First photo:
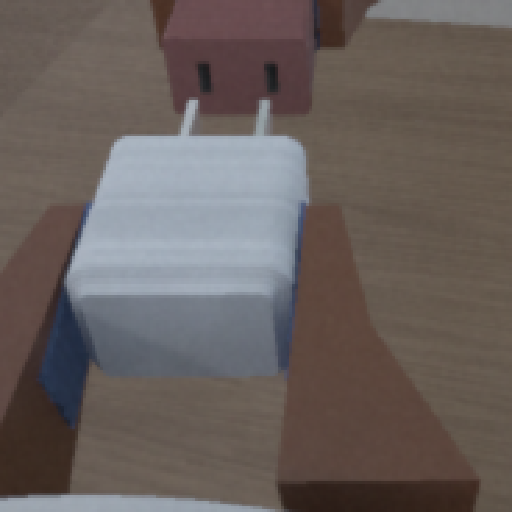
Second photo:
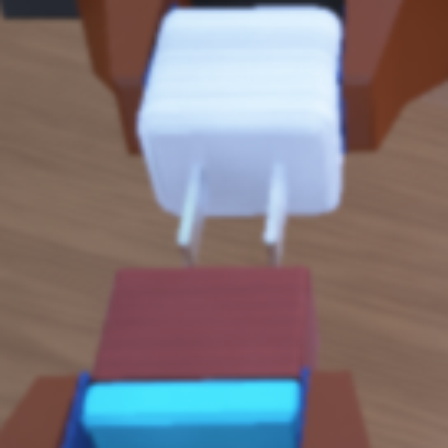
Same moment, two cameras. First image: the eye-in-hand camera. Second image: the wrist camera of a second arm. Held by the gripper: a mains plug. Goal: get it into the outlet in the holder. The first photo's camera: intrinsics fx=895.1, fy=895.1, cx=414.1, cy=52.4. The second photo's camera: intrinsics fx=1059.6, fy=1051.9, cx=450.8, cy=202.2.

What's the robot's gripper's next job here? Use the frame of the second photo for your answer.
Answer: It's lined up and straight, so guide it straight in.
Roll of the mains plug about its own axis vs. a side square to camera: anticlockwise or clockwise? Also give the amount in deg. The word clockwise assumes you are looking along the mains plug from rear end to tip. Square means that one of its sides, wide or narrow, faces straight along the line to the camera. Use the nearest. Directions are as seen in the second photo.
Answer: 13° clockwise
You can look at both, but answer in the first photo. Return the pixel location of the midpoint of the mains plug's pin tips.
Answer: (231, 111)
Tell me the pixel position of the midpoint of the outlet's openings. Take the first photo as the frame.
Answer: (238, 78)
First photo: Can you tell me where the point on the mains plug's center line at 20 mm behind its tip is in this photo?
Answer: (214, 192)
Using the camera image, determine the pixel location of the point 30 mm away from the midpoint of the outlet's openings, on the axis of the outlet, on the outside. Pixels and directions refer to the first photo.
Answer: (214, 193)
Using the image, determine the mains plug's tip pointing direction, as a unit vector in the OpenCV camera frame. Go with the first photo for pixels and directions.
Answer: [-0.02, -0.60, 0.80]
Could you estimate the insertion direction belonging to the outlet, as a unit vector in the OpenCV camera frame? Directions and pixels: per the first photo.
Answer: [-0.02, -0.60, 0.80]
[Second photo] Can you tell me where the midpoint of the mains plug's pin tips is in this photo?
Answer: (229, 256)
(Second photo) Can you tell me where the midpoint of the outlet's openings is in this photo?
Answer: (221, 308)
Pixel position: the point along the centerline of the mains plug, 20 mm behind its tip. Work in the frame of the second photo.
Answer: (243, 162)
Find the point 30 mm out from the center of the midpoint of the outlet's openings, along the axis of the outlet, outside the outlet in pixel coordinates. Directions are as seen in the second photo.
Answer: (243, 161)
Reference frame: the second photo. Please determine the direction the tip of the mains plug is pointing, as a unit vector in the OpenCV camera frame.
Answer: [0.03, 0.73, -0.68]
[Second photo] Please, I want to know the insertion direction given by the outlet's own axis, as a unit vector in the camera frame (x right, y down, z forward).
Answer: [0.03, 0.73, -0.68]
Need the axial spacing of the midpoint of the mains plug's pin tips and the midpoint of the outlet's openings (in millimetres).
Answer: 9.8
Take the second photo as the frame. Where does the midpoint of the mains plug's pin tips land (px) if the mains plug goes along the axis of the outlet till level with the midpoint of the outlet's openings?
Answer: (221, 308)
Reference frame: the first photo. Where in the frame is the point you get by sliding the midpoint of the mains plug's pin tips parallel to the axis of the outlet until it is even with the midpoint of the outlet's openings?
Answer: (238, 78)
